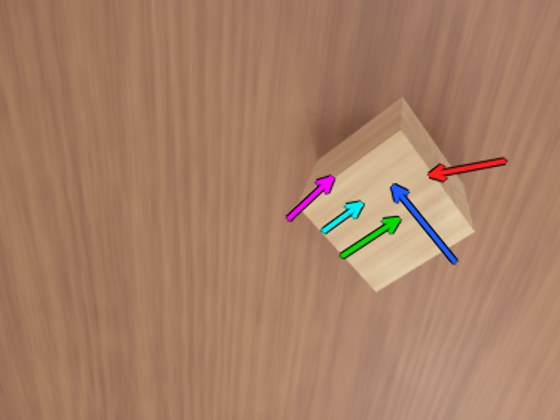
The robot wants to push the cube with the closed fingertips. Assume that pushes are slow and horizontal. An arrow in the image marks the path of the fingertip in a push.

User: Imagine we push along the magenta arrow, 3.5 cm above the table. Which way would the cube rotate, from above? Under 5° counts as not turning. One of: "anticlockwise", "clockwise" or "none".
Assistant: clockwise
